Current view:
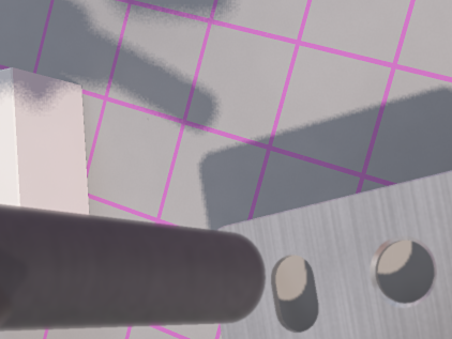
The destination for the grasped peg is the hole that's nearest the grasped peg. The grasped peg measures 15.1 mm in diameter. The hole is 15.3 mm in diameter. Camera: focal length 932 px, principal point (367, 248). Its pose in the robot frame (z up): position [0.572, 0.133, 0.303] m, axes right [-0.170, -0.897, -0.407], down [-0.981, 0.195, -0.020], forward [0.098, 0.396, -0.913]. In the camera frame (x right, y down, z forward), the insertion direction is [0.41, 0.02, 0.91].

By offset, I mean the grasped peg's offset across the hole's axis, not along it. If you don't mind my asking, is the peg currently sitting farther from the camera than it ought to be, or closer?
farther

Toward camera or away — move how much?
1 mm toward the camera.

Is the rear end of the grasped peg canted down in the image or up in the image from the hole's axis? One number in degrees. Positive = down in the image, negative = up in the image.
-2

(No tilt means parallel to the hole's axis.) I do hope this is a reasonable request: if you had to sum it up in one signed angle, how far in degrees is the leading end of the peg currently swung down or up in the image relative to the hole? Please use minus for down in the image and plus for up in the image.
-2°

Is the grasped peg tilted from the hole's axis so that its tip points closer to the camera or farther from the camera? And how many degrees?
2 degrees closer

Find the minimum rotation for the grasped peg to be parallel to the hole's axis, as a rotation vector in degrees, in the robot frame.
[1, -2, 0]

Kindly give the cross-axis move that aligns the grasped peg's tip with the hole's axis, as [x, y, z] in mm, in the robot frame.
[0.6, -0.9, 0.0]

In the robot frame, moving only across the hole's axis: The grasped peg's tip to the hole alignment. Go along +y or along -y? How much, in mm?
1 mm -y

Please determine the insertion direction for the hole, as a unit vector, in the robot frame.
[0.00, 0.00, -1.00]

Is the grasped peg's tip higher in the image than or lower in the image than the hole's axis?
lower

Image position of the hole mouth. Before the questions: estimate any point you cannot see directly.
(402, 271)

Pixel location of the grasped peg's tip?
(226, 277)

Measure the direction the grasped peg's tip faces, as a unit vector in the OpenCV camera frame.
[0.44, 0.05, 0.90]

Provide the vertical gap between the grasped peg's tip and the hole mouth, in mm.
76

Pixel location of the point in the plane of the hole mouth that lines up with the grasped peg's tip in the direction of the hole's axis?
(399, 274)

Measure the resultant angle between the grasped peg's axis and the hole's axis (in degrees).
3
